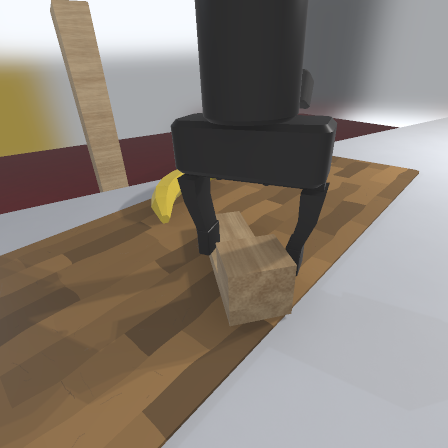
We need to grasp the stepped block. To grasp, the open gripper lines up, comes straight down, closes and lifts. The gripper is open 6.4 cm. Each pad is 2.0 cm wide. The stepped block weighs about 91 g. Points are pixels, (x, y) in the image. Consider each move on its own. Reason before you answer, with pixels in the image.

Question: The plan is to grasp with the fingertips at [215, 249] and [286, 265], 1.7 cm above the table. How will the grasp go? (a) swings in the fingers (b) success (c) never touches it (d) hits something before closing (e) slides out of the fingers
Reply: Way in: clear.
The fingers overlap it by 2.7 cm from their tips.
They meet a corner or a slope.
That's too steep for friction to hold.
Answer: e

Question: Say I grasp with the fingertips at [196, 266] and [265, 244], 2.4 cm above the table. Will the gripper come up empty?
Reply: Way in: clear.
The fingers overlap it by 2.1 cm from their tips.
They meet a corner or a slope.
That's too steep for friction to hold.
Answer: Yes

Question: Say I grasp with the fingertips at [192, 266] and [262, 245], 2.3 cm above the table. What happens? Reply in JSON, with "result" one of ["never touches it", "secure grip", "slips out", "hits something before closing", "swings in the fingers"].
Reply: Way in: clear.
The fingers overlap it by 2.1 cm from their tips.
They meet a corner or a slope.
That's too steep for friction to hold.
Answer: {"result": "slips out"}
